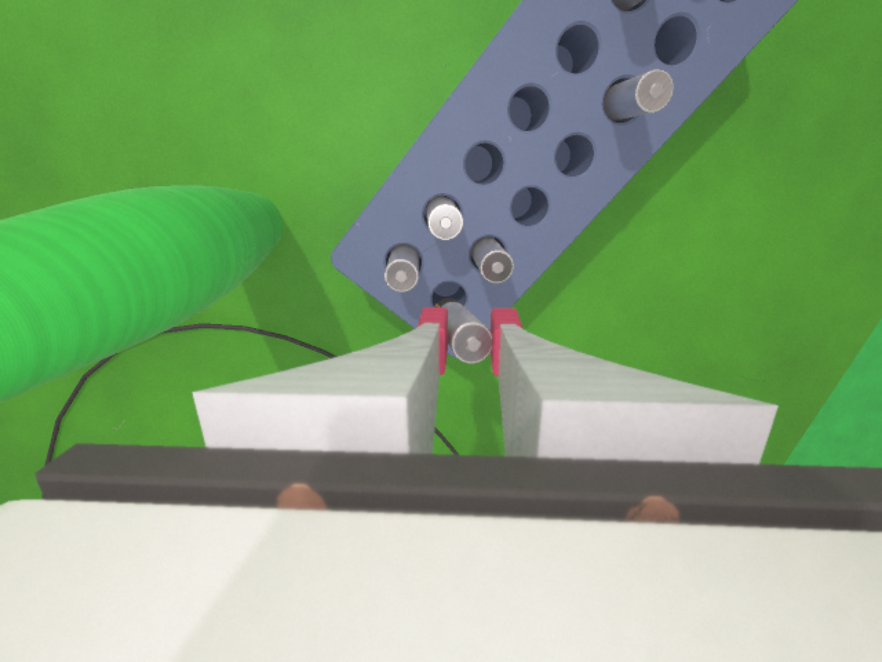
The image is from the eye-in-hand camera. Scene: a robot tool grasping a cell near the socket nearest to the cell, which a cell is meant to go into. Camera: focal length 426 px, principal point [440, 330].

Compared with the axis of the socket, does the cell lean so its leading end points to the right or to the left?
Left
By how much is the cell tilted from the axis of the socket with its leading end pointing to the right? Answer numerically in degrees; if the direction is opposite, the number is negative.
-6
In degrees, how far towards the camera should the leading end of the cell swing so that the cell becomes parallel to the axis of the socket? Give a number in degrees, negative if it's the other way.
8
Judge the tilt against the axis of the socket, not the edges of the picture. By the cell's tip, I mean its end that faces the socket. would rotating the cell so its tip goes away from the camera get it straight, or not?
no
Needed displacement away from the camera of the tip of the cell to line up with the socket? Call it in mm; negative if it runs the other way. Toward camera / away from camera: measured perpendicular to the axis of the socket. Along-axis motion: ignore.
-2
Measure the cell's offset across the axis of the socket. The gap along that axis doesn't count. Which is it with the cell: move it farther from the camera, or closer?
Move it closer to the camera, 2 mm.
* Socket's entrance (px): [449, 299]
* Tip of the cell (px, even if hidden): [448, 312]
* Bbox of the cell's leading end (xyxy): [434, 298, 462, 327]
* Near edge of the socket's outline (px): [446, 282]
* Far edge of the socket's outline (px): [452, 315]
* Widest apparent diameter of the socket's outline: 35 px
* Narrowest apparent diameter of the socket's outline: 33 px
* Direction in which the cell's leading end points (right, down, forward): [-0.12, -0.21, 0.97]
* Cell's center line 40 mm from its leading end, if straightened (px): [457, 363]
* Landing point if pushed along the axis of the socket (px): [446, 303]
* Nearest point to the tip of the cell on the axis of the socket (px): [451, 308]
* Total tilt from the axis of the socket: 10 degrees
